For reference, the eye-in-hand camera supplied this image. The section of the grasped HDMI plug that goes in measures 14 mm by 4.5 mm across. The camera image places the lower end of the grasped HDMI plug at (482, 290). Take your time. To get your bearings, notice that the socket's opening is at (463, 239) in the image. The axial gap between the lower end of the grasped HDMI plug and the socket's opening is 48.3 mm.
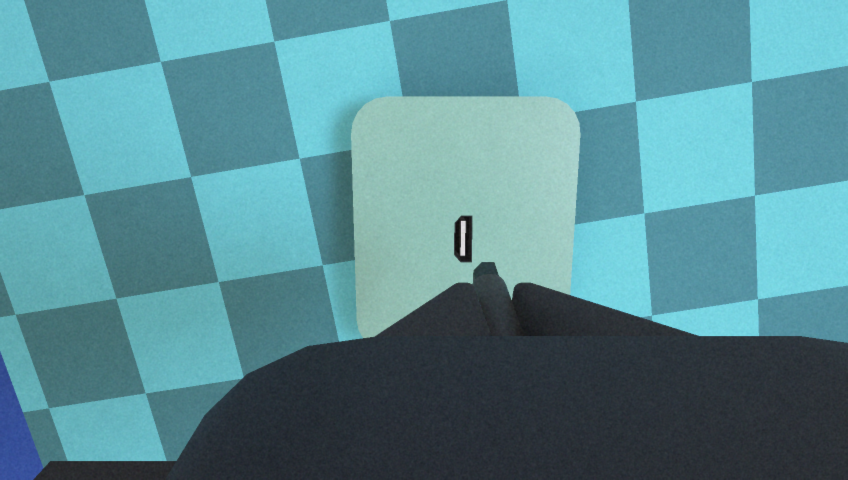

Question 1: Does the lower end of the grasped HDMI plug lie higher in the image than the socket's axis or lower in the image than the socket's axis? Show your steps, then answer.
Tip at (482, 290), socket at (463, 239)
Gap along the axis ≈ 48.3 mm
Pushed straight in, it lands at (465, 243)
Its miss has a component of 4.0 px down in the image
Scale that way ≈ 3.09 px/mm
Offset = 4.0 / 3.09 = 1.3 mm
Final answer: Lower
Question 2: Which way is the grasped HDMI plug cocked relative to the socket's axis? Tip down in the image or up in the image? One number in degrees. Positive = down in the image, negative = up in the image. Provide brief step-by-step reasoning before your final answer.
Tip at (482, 290)
10 mm back along its center line: (487, 311)
If it were straight, that would be at (488, 305)
The difference has a component of 6.2 px down in the image
At about 4.65 px/mm, that's 6.2 / 4.65 = 1.3 mm
Its back end leans asin(1.3 / 10) = 7° that way, so its tip points up in the image
Final answer: -7
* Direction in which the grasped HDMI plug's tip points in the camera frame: [0.00, -0.34, 0.94]
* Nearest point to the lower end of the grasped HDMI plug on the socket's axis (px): (479, 284)
